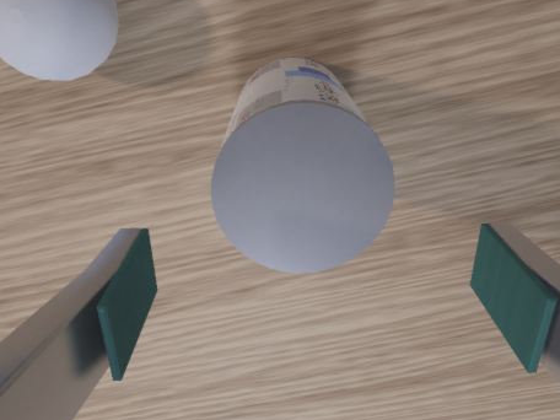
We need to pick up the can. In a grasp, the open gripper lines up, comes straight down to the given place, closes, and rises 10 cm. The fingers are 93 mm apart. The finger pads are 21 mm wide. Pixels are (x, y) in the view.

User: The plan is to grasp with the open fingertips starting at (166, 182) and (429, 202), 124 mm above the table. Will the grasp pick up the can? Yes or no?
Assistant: No
